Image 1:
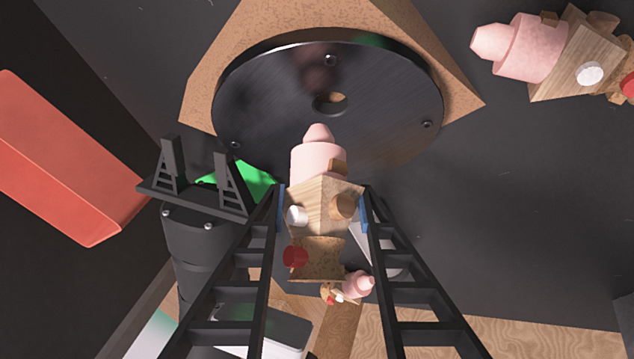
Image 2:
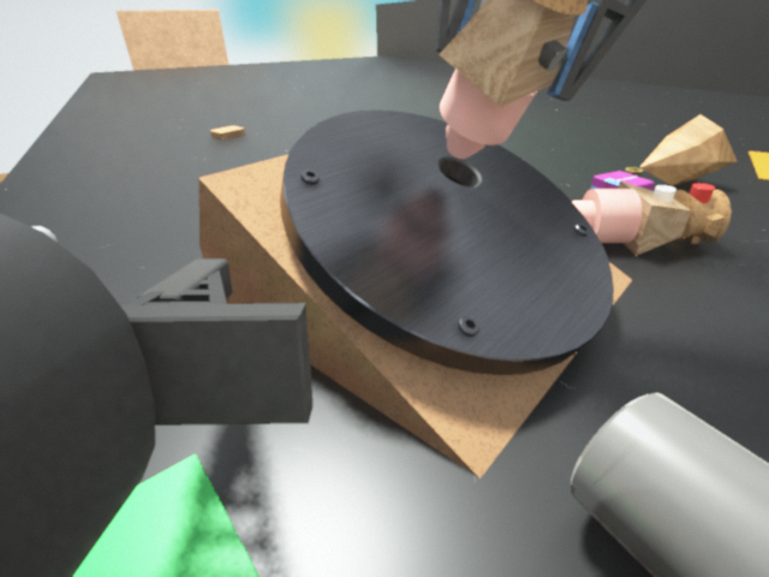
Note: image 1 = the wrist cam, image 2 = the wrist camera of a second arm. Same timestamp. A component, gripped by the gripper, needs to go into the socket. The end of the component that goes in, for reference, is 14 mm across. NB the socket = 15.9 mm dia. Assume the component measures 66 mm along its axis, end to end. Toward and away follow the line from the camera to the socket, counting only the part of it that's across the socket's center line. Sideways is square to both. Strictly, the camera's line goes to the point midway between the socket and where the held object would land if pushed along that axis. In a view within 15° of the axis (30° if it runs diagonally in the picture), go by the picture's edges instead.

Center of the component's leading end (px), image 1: x=318, y=127
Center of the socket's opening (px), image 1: x=330, y=105
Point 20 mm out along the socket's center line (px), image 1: x=331, y=142
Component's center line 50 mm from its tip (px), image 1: x=317, y=238
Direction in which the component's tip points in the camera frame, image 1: [0.01, -0.94, 0.34]
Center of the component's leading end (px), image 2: x=458, y=150
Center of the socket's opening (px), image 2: x=459, y=171
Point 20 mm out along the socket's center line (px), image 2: x=485, y=122
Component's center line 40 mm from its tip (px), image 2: x=521, y=33
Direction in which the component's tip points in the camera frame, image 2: [-0.28, 0.53, 0.80]
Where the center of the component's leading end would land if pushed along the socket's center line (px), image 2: x=446, y=173
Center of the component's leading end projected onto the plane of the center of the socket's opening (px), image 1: x=318, y=111
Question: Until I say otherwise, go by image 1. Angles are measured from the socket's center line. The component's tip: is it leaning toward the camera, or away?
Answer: toward
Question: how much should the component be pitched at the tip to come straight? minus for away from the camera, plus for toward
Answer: -7°
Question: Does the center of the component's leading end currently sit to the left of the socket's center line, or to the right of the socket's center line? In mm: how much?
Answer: Left, 5.5 mm
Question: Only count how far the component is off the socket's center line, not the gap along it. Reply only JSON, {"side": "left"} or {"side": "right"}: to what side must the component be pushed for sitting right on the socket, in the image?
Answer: {"side": "right"}
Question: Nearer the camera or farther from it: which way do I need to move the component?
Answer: Nearer the camera.
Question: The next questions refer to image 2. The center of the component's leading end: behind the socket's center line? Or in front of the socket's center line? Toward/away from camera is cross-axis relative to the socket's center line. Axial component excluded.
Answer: In front
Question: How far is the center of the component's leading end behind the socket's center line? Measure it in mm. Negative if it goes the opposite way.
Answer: -5.5
